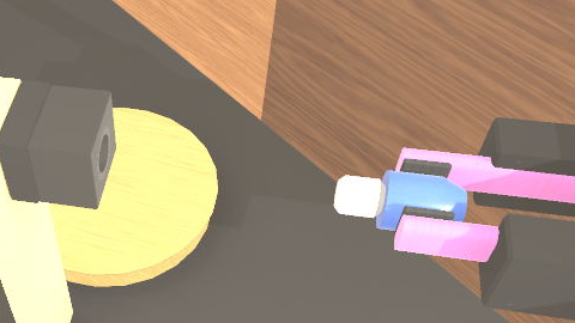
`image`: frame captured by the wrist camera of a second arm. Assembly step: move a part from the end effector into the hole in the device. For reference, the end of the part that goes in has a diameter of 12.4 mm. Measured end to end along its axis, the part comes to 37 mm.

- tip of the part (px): (336, 193)
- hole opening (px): (103, 153)
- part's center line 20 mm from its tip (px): (402, 201)
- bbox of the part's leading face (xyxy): [333, 180, 338, 207]
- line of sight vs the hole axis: 78 degrees
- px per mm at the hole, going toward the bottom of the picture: 3.0
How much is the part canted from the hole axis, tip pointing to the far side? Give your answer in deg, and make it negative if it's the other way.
0
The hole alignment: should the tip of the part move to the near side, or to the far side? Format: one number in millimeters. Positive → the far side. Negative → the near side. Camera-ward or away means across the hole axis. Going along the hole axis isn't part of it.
-6
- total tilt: 0 degrees
